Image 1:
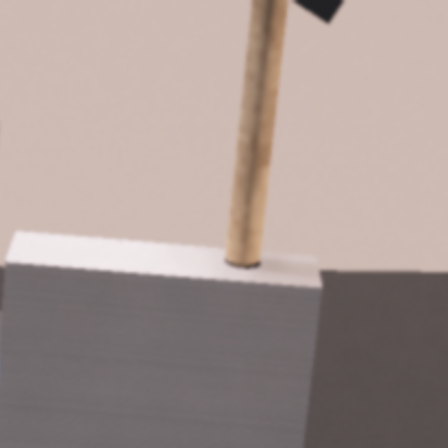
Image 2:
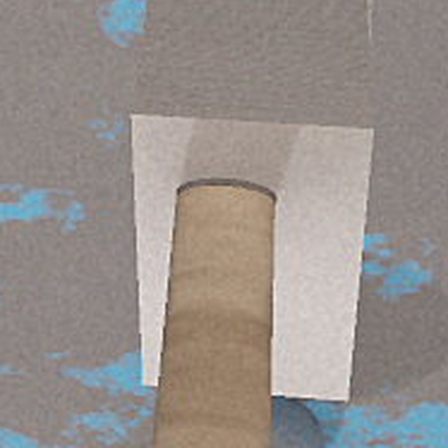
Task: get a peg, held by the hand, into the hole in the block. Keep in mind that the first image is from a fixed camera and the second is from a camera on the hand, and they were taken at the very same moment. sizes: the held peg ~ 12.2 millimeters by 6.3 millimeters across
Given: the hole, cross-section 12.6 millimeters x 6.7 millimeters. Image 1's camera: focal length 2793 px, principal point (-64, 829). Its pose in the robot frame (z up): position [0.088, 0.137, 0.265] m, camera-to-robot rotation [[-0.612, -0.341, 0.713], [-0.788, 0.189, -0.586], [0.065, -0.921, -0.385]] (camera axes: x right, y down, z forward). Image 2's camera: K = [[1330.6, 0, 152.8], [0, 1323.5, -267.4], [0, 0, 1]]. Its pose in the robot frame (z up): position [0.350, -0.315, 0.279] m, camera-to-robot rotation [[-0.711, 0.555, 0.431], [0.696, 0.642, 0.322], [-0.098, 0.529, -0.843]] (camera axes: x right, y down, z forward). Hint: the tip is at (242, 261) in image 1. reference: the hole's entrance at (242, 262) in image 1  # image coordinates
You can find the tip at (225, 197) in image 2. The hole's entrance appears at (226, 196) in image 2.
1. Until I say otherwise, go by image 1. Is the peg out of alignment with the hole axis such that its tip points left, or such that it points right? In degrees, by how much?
0 deg
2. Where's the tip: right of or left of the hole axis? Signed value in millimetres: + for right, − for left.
-0.1
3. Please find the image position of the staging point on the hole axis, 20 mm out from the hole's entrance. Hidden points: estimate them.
(254, 149)
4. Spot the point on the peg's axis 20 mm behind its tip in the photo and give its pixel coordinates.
(254, 148)
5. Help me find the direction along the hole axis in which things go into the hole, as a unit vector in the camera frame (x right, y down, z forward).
[-0.06, 0.92, 0.38]
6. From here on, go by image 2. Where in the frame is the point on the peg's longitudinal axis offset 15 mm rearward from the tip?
(219, 305)
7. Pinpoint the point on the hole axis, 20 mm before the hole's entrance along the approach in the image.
(217, 343)
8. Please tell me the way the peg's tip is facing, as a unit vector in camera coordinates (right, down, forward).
[0.09, -0.53, 0.84]
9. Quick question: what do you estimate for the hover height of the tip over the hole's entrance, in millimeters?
0.2
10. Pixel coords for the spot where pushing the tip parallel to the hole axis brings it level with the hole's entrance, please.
(225, 196)
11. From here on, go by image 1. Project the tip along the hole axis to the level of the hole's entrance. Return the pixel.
(242, 262)
